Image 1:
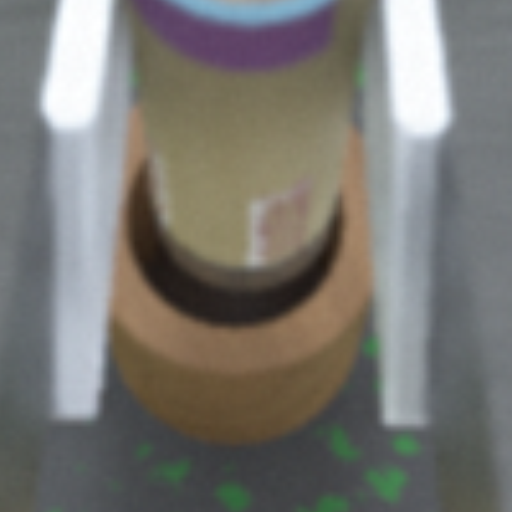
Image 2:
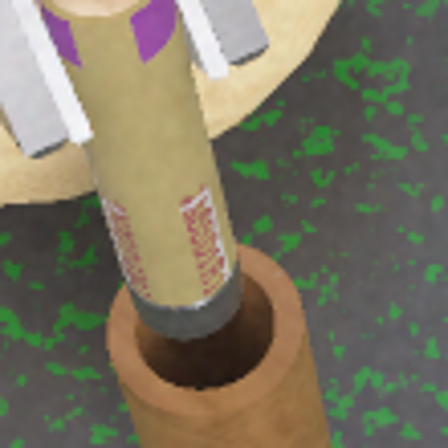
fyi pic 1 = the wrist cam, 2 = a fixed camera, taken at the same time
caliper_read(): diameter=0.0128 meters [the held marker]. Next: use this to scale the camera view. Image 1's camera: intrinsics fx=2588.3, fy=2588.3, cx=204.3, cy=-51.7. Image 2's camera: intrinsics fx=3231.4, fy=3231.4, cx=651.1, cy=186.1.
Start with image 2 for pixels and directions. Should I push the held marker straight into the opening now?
Yes. It's lined up and straight, so slide it straight in.
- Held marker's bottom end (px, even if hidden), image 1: [244, 202]
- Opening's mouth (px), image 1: [234, 219]
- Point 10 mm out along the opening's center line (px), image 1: [234, 190]
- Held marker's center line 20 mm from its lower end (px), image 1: [245, 136]
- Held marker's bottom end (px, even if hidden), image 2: [189, 292]
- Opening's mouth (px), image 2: [205, 326]
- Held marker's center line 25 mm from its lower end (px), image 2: [159, 186]
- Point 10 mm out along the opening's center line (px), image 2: [194, 287]
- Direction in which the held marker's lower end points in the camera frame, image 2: [0.00, 0.48, 0.88]
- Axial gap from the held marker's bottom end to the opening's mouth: 8.4 mm
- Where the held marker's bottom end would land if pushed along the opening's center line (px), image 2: [198, 325]
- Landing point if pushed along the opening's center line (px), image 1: [243, 226]
